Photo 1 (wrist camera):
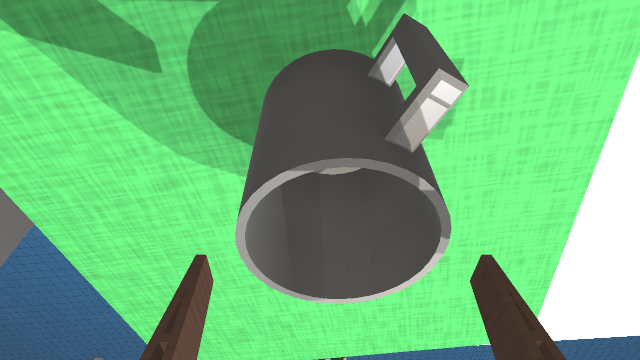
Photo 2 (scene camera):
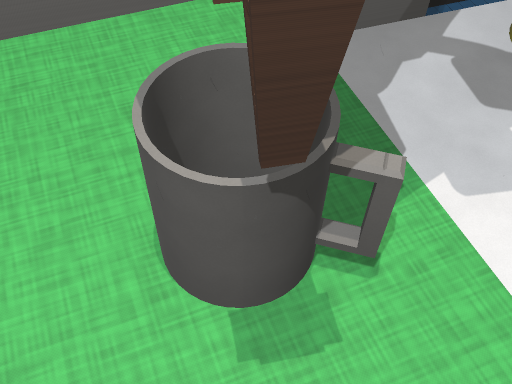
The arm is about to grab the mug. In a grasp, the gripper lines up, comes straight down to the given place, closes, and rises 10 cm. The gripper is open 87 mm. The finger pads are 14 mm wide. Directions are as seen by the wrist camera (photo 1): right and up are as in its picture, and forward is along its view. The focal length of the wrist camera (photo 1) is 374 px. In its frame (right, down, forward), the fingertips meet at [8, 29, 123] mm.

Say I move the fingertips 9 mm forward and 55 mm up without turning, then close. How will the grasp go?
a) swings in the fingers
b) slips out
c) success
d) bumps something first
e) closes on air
c
